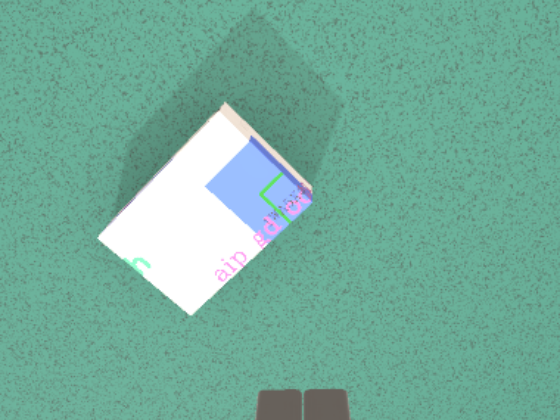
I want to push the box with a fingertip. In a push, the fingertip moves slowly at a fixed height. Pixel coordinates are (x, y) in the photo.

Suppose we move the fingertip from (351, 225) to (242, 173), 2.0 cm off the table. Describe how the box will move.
It slides, and turns counterclockwise by about 35° (seen from above).
